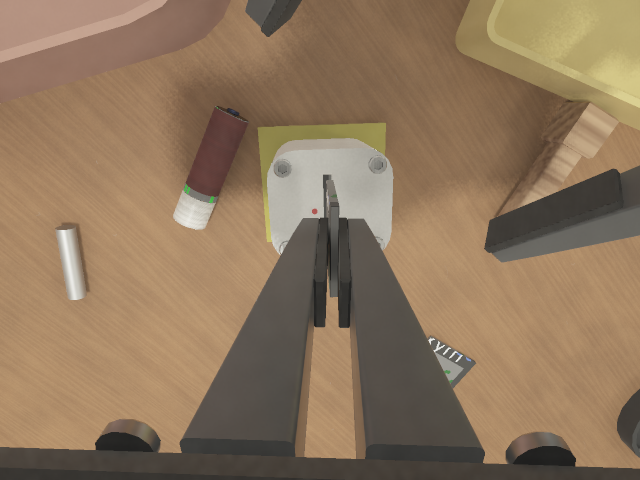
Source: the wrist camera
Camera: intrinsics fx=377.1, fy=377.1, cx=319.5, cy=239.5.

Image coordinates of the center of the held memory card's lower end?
(329, 216)
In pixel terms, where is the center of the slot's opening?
(327, 210)
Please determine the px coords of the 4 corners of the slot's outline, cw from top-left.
(322, 174), (331, 174), (332, 244), (324, 244)
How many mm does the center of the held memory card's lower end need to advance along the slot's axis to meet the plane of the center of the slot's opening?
8 mm
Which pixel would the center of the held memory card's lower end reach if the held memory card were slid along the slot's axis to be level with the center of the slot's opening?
(327, 210)
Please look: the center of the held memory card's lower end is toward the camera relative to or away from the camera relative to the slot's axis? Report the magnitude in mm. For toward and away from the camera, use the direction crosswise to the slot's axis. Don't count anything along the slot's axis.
0 mm
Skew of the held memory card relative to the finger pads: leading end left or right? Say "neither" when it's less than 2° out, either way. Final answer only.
Left
